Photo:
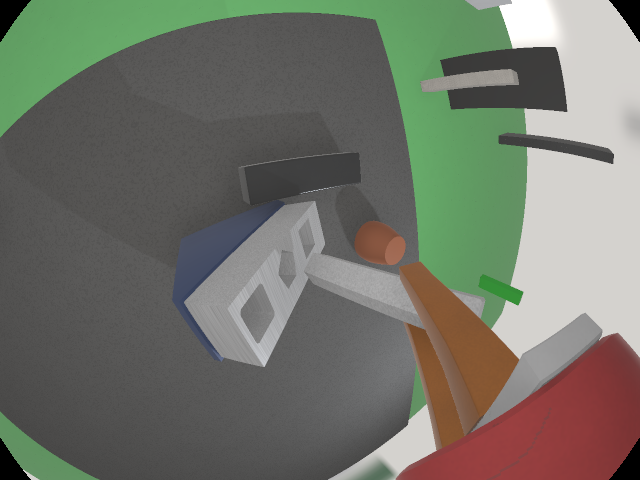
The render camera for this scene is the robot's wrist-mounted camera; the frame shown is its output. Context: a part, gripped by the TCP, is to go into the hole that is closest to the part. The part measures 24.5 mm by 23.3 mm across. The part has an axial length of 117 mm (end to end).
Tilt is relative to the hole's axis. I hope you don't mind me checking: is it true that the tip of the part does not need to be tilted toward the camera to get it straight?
No
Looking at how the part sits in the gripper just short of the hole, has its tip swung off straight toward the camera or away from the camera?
Its tip has swung 29.1° away from the camera.
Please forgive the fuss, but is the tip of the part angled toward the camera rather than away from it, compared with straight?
No
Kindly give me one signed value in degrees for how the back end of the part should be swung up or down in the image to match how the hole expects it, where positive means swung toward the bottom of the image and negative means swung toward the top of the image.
-14.8°
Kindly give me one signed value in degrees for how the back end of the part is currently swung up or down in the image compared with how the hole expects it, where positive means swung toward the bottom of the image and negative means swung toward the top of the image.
+14.8°
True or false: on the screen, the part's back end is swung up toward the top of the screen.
False
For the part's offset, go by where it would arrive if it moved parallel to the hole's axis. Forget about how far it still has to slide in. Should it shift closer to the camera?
Yes
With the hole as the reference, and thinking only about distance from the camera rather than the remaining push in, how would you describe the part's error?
Further from the camera than the target
